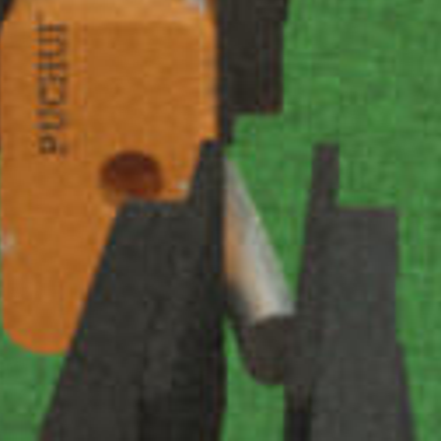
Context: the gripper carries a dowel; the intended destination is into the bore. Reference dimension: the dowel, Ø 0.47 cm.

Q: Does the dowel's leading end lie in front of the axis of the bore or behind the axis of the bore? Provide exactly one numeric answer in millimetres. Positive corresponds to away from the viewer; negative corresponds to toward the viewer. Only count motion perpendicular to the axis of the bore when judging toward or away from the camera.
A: -1.0

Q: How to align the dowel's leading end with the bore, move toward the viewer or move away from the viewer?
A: away

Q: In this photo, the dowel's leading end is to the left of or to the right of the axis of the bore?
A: right

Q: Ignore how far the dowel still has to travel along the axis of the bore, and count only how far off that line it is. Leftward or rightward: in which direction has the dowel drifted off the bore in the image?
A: Rightward

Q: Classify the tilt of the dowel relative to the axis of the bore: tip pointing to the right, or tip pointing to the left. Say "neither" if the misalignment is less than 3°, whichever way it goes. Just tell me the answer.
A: left

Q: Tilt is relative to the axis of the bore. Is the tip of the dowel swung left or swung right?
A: It's swung left.

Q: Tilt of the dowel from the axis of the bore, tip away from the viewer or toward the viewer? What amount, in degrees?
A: away, 10°

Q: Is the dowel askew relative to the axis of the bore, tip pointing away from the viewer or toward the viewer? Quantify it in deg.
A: away, 10°
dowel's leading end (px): [213, 183]
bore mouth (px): [130, 185]
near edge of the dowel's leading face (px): [216, 155]
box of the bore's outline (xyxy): [97, 154, 162, 215]
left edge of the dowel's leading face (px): [186, 183]
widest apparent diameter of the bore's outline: 66 px
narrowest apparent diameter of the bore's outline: 60 px
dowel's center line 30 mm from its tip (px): [273, 341]

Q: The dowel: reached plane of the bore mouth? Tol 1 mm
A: yes
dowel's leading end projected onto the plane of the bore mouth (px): [214, 179]
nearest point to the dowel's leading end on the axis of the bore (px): [129, 189]
